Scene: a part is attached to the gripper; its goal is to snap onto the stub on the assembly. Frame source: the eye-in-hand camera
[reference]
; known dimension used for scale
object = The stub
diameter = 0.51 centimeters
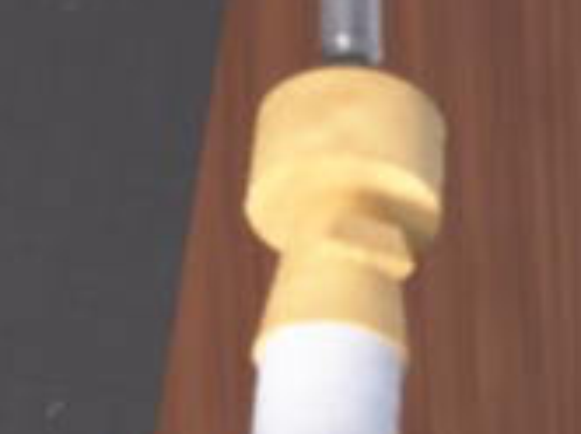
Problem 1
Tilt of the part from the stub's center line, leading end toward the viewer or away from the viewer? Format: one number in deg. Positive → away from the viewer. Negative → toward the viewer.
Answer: 5
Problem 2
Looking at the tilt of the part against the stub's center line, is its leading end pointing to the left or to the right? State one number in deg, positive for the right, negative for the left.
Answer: 4
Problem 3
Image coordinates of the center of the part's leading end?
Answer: (350, 127)
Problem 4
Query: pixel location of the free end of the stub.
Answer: (350, 63)
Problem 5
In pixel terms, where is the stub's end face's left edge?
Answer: (329, 63)
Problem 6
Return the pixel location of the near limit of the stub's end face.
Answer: (350, 50)
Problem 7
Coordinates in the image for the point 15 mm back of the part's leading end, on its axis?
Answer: (337, 284)
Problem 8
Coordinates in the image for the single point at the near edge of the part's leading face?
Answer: (351, 65)
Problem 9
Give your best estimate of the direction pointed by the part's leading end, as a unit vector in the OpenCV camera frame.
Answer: [0.08, -0.86, 0.51]
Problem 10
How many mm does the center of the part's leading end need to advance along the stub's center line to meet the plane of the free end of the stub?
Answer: 6.3 mm
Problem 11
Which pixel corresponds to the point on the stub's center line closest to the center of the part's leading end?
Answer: (350, 127)
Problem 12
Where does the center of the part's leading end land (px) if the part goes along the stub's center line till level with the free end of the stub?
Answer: (350, 62)
